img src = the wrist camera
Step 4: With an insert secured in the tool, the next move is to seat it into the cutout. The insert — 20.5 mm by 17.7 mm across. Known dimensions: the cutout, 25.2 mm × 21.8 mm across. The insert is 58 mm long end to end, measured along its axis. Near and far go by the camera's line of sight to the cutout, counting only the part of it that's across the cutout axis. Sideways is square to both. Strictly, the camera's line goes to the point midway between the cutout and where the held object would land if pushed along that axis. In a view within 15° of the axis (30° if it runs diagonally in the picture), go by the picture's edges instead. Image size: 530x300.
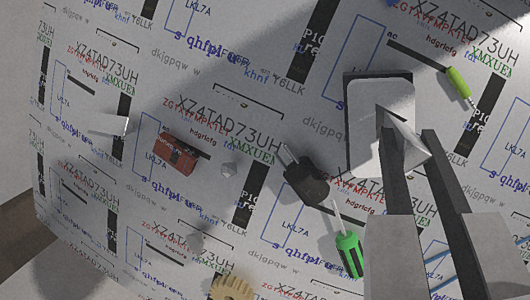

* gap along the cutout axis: 0.8 mm
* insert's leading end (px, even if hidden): [391, 125]
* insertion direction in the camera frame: [0.07, -0.22, 0.97]
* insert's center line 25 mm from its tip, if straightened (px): [397, 136]
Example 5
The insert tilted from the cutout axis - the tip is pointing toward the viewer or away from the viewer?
toward
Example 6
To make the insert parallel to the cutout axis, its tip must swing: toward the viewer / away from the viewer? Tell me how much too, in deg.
away, 3°
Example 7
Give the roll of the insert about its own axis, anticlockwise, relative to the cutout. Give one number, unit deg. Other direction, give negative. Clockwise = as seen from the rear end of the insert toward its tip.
-5
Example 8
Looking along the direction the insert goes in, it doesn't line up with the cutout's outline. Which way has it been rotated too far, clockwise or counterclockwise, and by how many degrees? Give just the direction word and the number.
clockwise 5
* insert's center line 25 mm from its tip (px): [400, 137]
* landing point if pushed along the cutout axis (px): [391, 125]
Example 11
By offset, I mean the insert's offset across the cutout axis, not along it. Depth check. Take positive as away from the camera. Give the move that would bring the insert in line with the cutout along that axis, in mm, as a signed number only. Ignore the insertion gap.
-4.1
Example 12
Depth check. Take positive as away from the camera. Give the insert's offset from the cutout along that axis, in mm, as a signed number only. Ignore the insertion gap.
+4.1
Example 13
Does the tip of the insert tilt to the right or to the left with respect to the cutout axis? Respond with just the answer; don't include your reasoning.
left
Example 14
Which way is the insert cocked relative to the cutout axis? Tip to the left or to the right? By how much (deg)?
left, 3°
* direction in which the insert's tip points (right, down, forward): [0.01, -0.25, 0.97]
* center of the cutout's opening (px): [386, 121]
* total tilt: 4°
